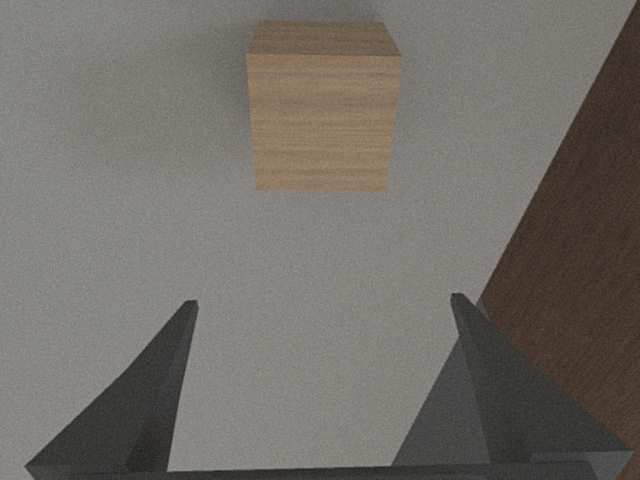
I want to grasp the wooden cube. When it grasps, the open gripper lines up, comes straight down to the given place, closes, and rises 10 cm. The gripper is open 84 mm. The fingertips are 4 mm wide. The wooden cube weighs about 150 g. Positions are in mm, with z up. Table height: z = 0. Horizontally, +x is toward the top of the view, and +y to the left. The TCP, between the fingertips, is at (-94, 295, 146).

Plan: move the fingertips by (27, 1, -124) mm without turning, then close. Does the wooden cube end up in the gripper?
Yes

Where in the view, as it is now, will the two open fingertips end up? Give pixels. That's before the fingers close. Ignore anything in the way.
(234, 95) and (398, 90)

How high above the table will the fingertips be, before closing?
22 mm

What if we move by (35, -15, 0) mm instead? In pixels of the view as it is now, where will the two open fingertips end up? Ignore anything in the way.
(230, 216) and (522, 208)

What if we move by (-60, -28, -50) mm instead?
(293, 320) and (462, 316)

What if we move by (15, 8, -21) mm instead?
(179, 229) and (419, 223)

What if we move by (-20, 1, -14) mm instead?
(210, 314) and (429, 308)

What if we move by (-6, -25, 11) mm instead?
(273, 341) and (534, 334)

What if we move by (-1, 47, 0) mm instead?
(58, 306) and (310, 300)

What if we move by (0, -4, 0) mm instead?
(209, 303) and (462, 296)

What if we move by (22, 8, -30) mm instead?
(183, 199) and (419, 192)
